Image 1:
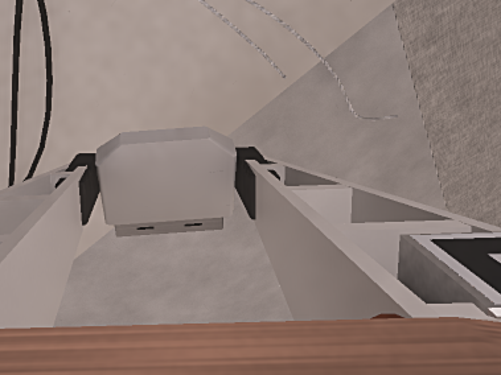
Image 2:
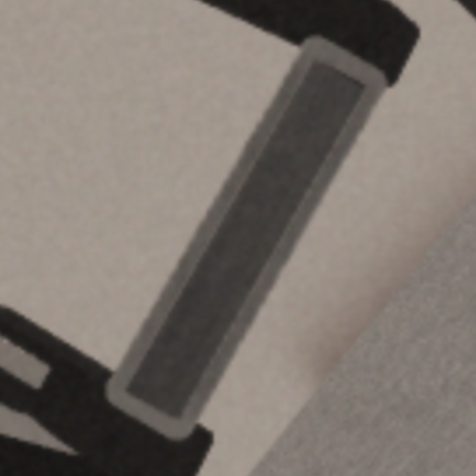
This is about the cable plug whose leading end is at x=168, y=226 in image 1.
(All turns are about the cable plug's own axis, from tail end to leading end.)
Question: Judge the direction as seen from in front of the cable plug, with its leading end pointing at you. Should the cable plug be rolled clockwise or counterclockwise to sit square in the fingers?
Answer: counterclockwise

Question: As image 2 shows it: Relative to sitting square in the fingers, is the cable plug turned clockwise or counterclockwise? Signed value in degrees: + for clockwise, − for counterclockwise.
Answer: +3

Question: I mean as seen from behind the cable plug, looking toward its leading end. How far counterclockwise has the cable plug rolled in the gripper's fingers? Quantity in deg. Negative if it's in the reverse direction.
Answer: +3

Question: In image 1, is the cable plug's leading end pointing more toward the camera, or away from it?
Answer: away
